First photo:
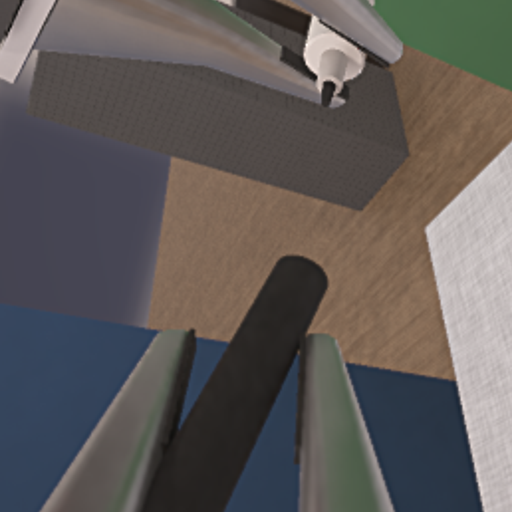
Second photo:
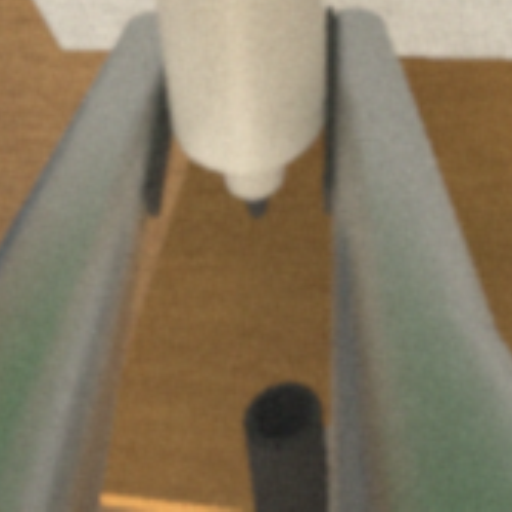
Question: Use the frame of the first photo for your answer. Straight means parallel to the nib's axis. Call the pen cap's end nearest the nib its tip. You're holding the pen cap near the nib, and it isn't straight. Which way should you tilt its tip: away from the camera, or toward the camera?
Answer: toward
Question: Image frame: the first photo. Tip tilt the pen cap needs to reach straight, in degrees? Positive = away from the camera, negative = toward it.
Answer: -14°
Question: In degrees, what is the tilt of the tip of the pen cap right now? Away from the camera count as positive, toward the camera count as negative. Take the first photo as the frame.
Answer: +14°
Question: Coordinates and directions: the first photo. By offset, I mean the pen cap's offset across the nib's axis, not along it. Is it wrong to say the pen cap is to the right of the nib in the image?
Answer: No
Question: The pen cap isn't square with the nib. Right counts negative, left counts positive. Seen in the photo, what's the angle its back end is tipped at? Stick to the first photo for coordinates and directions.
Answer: 13°
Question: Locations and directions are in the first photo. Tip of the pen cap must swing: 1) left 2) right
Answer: 1
